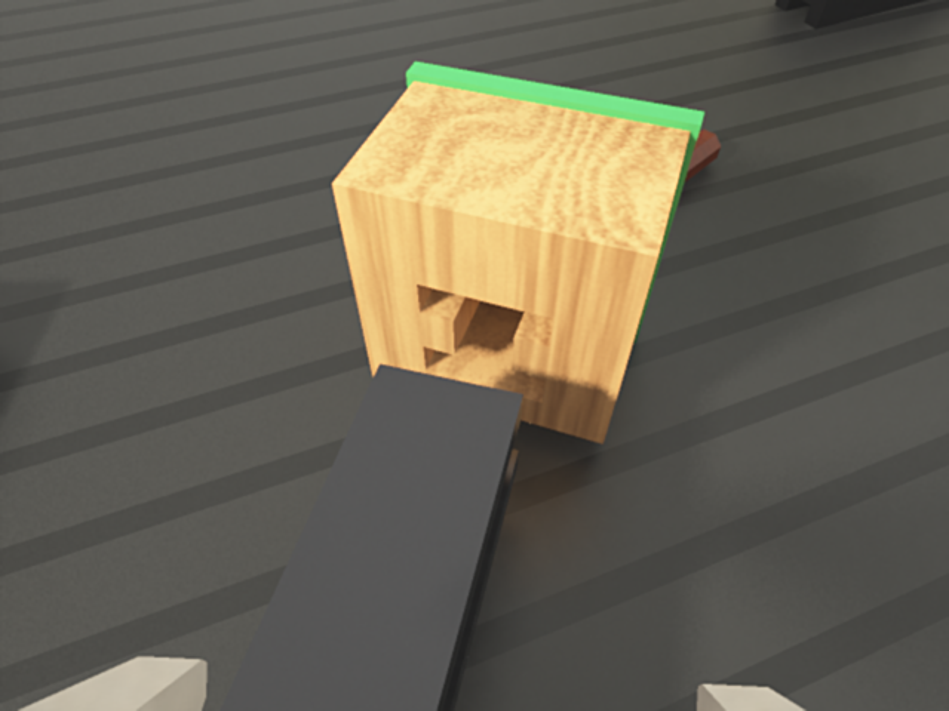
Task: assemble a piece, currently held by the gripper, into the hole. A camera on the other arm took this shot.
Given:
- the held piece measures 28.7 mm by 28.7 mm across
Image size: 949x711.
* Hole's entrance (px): (482, 346)
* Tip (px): (452, 419)
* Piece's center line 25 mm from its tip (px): (414, 529)
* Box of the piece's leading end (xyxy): [382, 364, 522, 467]
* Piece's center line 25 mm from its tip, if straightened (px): (405, 526)
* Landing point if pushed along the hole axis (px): (482, 351)
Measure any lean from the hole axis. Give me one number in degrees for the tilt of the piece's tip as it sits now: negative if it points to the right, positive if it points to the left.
+4.2°
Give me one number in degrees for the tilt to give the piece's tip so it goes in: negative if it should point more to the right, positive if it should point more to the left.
-4.2°
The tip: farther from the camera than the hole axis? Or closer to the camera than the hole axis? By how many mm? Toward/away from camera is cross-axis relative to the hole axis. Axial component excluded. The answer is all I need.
1.6 mm farther
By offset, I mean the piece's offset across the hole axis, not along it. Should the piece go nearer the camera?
Yes
